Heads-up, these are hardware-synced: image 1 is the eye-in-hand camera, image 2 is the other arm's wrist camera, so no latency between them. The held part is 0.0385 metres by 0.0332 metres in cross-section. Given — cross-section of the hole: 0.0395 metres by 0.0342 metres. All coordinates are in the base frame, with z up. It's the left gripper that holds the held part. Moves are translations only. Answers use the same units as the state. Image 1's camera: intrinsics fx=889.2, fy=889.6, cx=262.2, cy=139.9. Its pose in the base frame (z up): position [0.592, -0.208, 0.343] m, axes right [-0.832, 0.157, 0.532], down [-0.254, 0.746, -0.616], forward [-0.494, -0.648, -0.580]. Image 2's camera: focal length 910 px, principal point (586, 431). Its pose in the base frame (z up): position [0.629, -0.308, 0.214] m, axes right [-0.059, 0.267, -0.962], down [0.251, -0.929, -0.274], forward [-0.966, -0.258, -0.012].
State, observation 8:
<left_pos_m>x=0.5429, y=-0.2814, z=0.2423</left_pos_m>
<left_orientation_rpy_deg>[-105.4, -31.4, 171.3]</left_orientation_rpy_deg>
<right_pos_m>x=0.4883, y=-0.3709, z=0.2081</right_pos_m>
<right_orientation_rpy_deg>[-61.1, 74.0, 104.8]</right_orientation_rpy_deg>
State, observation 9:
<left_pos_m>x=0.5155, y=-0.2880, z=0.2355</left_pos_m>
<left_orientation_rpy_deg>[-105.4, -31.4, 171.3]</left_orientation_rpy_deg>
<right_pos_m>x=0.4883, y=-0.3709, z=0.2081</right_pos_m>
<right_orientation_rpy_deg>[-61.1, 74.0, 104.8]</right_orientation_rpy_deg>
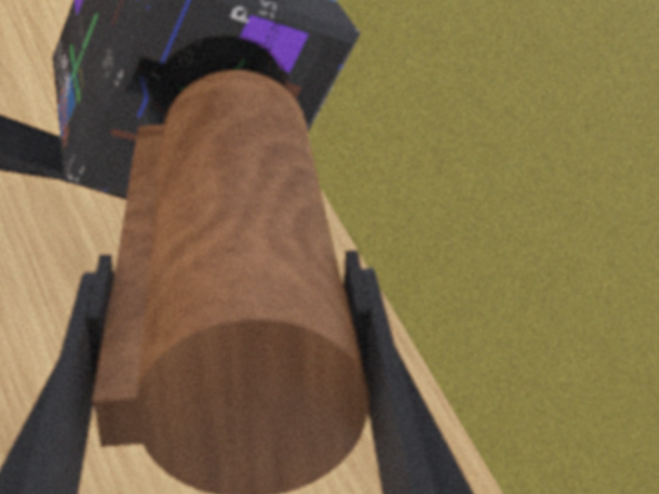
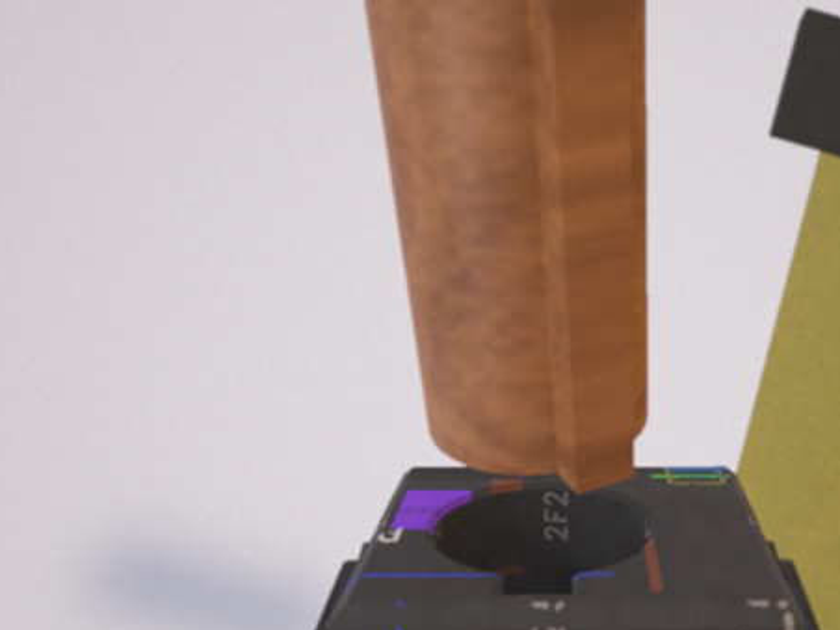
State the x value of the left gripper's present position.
0.5155
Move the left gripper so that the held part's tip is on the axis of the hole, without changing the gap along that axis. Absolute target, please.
x=0.5154, y=-0.2879, z=0.2352
